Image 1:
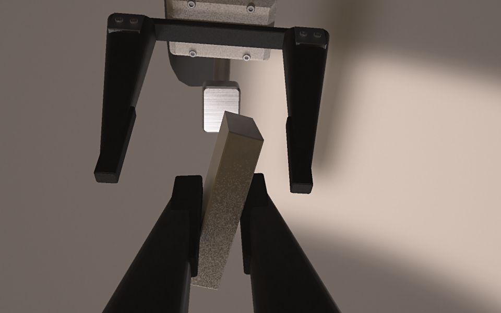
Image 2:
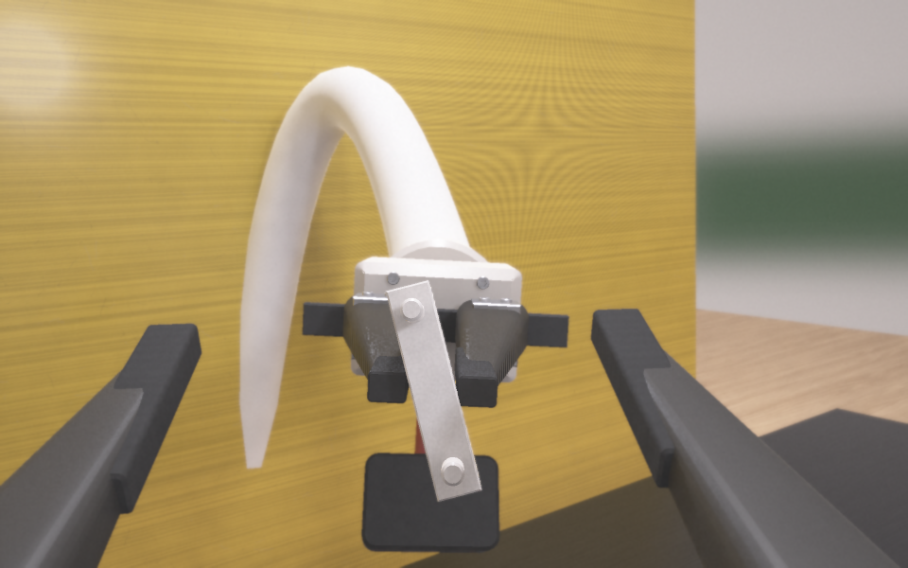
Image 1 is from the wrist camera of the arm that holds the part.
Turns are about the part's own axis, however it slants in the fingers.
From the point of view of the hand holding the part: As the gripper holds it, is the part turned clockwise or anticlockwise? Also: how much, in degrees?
17° clockwise
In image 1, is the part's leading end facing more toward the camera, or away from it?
Away
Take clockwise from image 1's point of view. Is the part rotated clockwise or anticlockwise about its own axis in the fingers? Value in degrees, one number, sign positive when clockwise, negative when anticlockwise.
17
